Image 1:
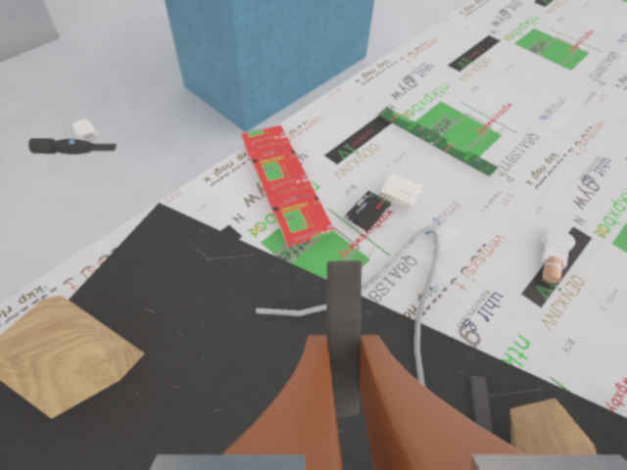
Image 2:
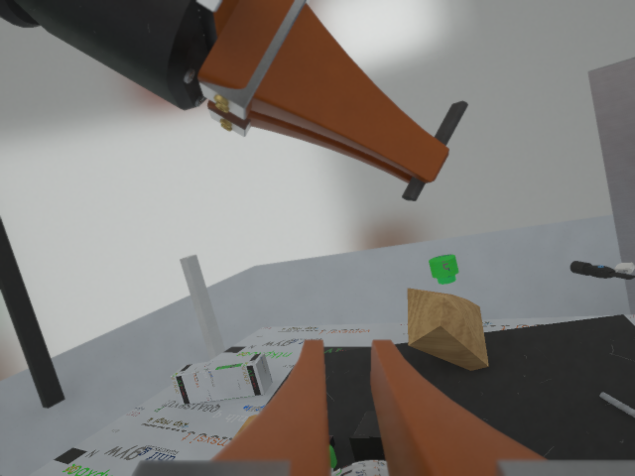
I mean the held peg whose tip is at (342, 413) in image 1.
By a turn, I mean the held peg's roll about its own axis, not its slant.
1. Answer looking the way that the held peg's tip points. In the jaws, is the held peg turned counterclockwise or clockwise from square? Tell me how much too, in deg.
Counterclockwise, 8°
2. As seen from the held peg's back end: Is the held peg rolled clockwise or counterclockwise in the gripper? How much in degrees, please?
Counterclockwise, 8°
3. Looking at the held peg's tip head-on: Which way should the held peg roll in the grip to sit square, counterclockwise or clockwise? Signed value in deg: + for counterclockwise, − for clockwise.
8
